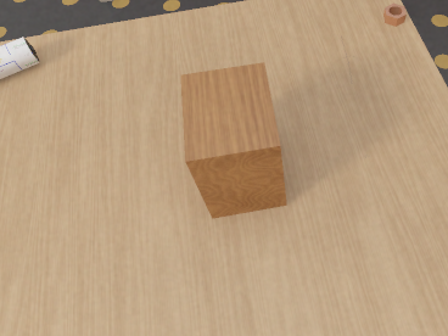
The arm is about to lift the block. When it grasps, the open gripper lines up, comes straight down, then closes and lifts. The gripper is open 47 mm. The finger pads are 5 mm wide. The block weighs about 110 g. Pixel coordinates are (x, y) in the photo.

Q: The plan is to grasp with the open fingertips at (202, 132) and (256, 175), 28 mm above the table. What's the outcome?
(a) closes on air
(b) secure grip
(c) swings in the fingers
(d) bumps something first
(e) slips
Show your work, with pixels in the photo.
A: Way in: a finger hits the block at (245, 139).
Answer: d
